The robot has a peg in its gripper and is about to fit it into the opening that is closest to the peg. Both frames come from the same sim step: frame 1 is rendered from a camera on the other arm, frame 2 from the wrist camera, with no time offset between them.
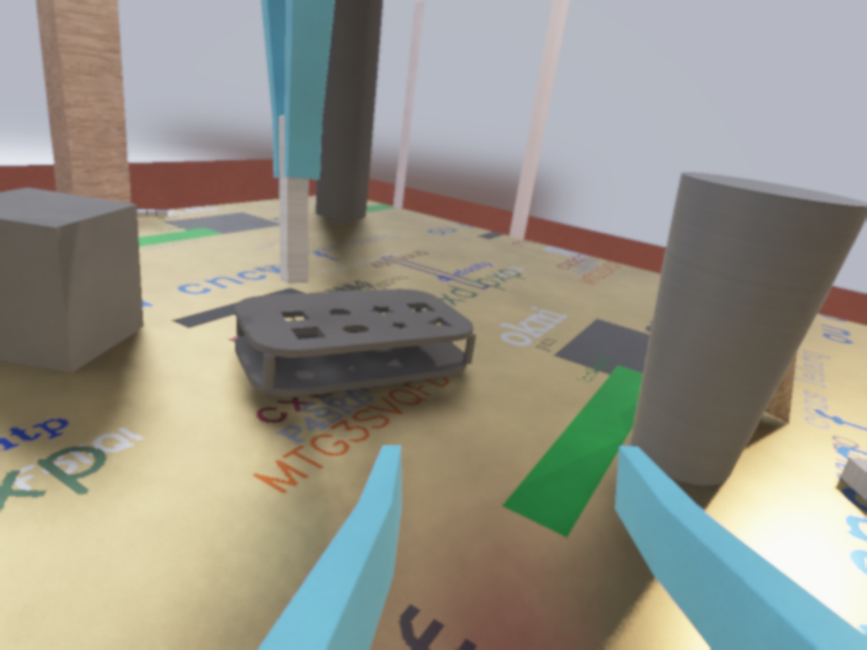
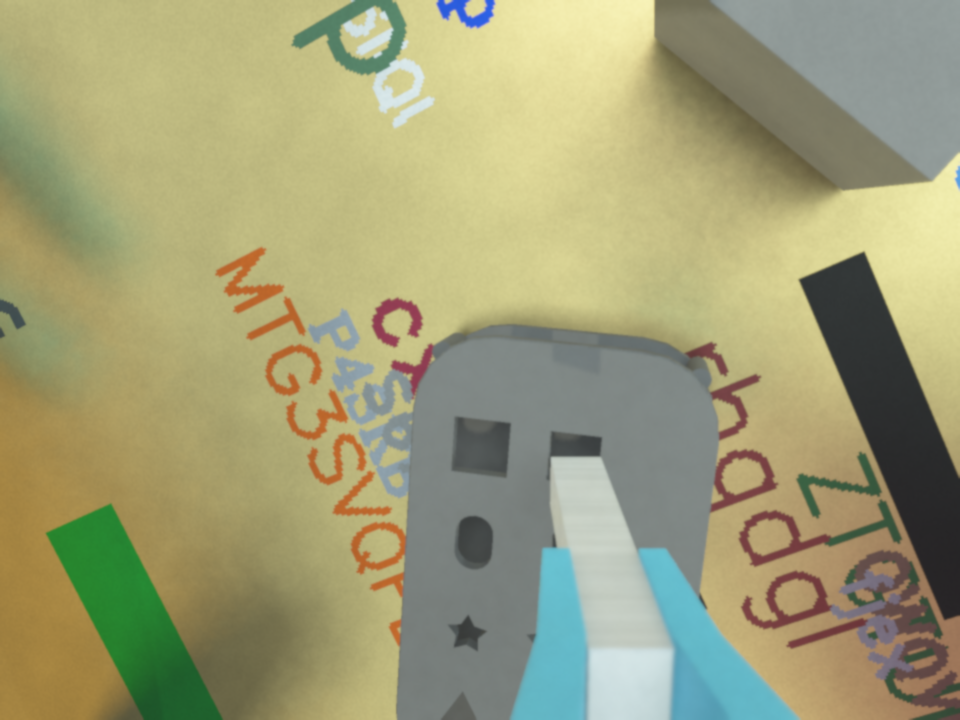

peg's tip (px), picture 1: (294, 281)
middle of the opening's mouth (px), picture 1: (294, 315)
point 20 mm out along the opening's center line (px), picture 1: (296, 277)
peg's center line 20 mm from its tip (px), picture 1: (294, 240)
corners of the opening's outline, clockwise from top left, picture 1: (279, 311), (302, 310), (310, 319), (286, 320)
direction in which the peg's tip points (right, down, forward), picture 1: [-0.05, 0.97, 0.22]
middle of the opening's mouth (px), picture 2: (573, 458)
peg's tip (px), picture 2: (575, 480)
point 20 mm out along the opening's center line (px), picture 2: (565, 485)
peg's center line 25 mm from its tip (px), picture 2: (587, 525)
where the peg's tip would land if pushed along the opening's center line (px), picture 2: (581, 457)
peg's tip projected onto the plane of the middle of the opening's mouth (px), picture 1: (292, 314)

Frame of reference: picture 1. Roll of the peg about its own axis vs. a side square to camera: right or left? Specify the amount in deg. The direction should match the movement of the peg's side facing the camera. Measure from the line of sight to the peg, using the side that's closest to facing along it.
Can't tell exactly from this view: somewhere between 9° right and 39° right. I'd look again from closer, or from another side.

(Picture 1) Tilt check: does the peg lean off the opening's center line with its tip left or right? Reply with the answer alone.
right

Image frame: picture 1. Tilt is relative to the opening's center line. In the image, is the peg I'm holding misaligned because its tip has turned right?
Yes

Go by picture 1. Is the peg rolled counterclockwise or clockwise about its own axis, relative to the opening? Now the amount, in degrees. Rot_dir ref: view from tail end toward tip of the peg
4° counterclockwise

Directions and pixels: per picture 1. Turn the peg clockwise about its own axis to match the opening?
yes

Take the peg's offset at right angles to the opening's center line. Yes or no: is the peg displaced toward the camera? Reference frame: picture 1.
No

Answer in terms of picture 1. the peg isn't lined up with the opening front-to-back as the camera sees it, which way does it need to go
forward, toward the camera

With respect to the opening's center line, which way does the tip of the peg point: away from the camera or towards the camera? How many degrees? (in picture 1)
10° towards

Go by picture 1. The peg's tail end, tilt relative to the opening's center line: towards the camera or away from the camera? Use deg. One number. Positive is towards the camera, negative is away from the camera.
-10

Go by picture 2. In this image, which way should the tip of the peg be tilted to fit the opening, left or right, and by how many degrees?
Right, 10 degrees

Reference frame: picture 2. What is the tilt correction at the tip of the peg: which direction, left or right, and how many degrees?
Right, 10°
